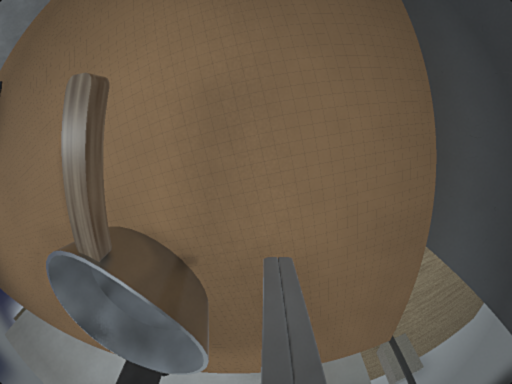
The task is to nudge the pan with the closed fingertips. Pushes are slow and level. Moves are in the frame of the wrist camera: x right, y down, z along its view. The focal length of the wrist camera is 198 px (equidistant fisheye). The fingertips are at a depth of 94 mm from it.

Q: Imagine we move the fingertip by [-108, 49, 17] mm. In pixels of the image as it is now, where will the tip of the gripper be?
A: [126, 301]

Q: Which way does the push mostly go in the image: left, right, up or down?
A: left

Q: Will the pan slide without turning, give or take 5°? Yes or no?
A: No
